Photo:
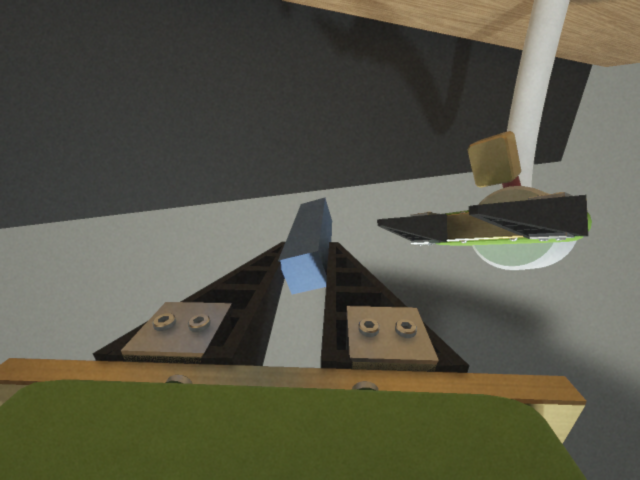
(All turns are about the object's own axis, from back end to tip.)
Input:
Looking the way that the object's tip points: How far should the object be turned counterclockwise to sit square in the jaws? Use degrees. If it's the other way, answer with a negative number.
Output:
-16
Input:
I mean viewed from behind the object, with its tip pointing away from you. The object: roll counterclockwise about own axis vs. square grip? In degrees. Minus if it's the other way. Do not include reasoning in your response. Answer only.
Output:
16
